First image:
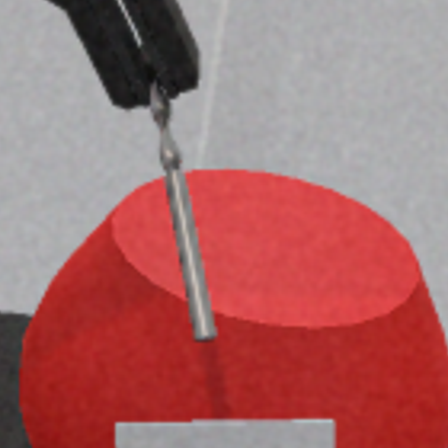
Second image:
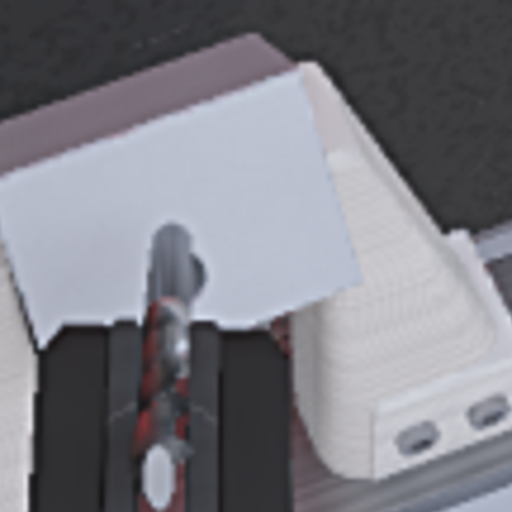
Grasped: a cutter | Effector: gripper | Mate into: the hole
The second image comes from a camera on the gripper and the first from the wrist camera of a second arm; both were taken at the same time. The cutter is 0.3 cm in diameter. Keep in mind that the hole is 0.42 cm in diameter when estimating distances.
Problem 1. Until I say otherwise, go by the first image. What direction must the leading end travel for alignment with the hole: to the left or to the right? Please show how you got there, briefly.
Leading end at (206, 340), hole at (215, 422)
Gap along the axis ≈ 10.8 mm
Pushed straight in, it lands at (207, 423)
Its miss has a component of 7.8 px to the left
Scale that way ≈ 7.91 px/mm
Offset = 7.8 / 7.91 = 1.0 mm
Answer: right
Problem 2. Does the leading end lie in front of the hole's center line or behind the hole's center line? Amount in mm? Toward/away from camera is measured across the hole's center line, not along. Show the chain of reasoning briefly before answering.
The first image: leading end at (206, 340), hole at (215, 422)
The second image: leading end at (171, 242), hole at (180, 278)
Let g be the gap along the axis, d the offset away from the first image's camera, and s the offset to the right in the first image
s ≈ -1.0 mm
In the first image it looks 10.6 mm out along the axis: 1.0 g - 0.02 d = 10.6
In the second image it looks -2.4 mm out along the axis: 0.35 g - 0.9 d + 0.26 s = -2.4
Solving: g = 10.7 mm, d = 6.6 mm
Answer: behind, 6.6 mm
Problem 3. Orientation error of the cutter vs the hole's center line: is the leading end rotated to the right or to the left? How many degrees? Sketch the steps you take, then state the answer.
Leading end at (206, 340)
30 mm back along its center line: (165, 130)
If it were straight, that would be at (201, 117)
The difference has a component of 37.1 px to the left
At about 7.37 px/mm, that's 37.1 / 7.37 = 5.0 mm
Its tail end leans asin(5.0 / 30) = 10° that way, so its leading end points to the right
Answer: right, 10°
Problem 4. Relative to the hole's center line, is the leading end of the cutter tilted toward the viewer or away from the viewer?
toward
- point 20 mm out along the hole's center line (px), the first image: (212, 261)
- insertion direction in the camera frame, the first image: [0.01, 0.99, -0.11]
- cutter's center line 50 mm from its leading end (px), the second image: (159, 464)
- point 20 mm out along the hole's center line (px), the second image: (235, 366)
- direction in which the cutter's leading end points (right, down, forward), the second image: [0.00, -0.10, 0.99]
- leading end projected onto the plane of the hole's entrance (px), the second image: (146, 203)
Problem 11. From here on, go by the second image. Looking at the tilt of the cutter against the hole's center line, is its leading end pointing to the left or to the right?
right
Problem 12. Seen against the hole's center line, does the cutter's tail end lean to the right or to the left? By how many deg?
left, 11°
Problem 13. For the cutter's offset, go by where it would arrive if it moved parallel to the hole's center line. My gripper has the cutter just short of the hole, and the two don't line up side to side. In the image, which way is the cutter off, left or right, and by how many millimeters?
Left, 2.7 mm
